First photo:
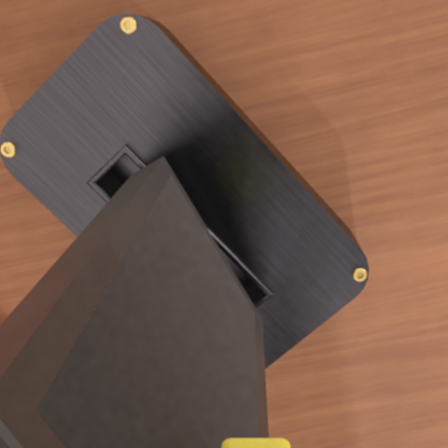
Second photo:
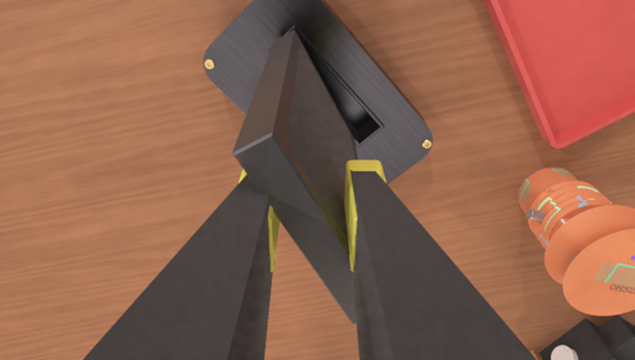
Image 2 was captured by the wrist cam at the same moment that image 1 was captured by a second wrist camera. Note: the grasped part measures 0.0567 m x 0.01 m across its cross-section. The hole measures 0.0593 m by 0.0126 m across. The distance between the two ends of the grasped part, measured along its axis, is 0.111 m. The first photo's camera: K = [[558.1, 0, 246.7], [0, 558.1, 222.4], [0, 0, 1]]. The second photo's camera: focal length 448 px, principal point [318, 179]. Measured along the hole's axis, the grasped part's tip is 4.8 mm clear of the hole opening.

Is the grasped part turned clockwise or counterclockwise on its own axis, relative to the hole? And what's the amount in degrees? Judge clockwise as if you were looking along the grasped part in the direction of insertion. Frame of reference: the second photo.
Clockwise, 14 deg
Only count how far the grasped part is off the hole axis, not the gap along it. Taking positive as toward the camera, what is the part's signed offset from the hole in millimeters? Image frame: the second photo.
+1.1 mm
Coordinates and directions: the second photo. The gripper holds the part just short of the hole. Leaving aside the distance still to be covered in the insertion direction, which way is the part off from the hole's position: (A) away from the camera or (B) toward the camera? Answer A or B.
B
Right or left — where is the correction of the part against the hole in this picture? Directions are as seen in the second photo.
Right
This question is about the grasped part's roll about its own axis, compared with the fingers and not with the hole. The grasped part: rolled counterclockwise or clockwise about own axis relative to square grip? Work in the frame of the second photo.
Counterclockwise
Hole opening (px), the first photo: [182, 240]
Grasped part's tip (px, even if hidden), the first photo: [200, 248]
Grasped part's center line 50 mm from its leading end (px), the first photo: [181, 334]
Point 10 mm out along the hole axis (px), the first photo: [178, 252]
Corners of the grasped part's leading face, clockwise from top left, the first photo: [136, 173], [163, 158], [259, 317], [234, 330]
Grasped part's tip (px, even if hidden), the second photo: [316, 92]
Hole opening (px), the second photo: [328, 90]
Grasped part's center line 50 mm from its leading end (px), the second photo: [316, 137]
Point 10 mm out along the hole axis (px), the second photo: [329, 97]
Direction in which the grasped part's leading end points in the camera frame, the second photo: [-0.01, -0.48, 0.88]
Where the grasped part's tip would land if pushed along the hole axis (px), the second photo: [316, 89]
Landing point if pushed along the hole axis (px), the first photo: [201, 243]
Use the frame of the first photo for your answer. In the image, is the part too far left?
No
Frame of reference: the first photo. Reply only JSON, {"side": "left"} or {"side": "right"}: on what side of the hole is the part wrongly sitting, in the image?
{"side": "right"}
